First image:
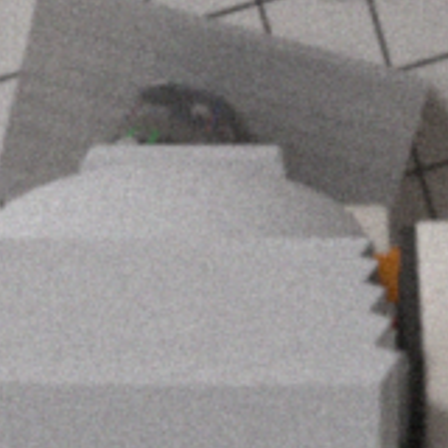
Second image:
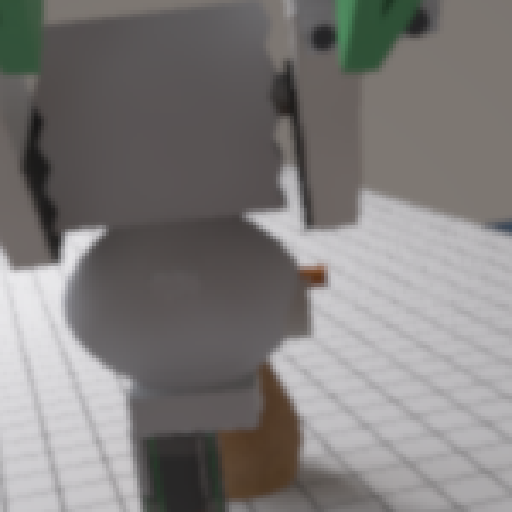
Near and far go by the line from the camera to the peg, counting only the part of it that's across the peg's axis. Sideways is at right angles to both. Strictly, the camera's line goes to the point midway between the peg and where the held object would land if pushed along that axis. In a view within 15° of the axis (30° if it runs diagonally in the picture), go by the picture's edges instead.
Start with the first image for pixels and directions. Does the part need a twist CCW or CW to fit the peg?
It needs a 16° twist CW.

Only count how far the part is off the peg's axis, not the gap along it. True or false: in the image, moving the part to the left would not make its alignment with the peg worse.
True

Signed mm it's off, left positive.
-5.5 mm

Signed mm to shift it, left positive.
5.5 mm
